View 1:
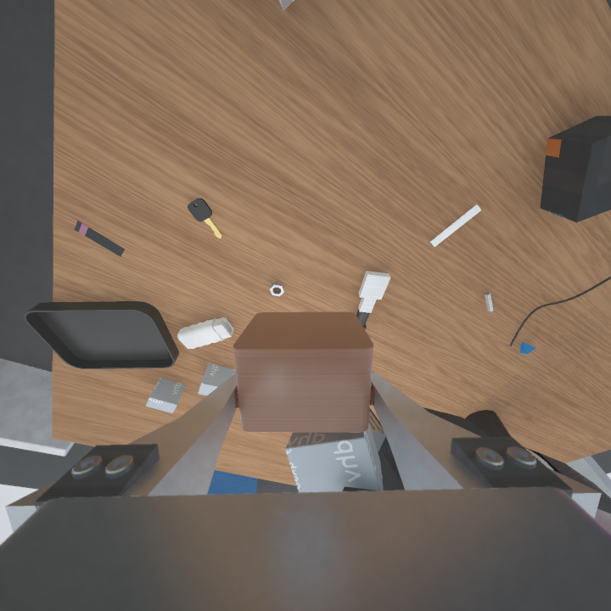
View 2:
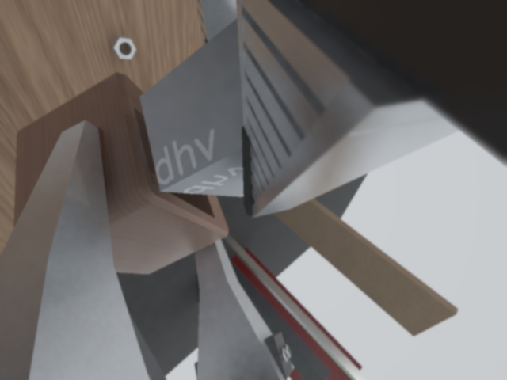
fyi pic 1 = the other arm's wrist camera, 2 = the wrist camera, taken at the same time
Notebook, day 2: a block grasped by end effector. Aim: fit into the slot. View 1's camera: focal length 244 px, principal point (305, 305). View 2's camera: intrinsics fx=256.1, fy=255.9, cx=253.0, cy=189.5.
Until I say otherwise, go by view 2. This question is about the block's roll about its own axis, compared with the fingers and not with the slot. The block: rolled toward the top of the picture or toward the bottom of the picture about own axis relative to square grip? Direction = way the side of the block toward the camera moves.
Down
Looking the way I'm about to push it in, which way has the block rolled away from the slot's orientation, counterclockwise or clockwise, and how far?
Counterclockwise, 10°.
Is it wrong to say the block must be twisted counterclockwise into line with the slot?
Yes
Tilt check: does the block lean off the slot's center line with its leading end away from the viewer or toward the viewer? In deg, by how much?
Away, 20°
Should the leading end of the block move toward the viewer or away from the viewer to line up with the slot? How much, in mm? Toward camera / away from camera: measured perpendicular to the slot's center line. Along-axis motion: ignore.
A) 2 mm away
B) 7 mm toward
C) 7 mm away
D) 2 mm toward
C
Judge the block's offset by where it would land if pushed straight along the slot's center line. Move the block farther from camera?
Yes
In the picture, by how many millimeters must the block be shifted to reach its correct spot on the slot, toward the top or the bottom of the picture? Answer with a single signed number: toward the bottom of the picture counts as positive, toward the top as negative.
+2 mm
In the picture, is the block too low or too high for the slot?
It's too high in the picture.
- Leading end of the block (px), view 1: (327, 425)
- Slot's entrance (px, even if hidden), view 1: (315, 405)
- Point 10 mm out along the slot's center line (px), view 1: (315, 419)
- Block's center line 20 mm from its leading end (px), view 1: (336, 456)
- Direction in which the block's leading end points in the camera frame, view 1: [-0.29, -0.96, -0.05]
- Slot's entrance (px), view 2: (179, 169)
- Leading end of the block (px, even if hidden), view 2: (198, 155)
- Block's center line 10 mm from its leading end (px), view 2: (219, 143)
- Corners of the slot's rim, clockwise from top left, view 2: (133, 106), (195, 162), (215, 218), (152, 182)
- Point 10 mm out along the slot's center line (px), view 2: (201, 158)
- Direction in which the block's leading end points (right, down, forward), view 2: [-0.83, 0.35, 0.43]
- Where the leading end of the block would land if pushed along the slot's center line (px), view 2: (172, 169)
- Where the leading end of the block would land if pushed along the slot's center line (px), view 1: (327, 409)
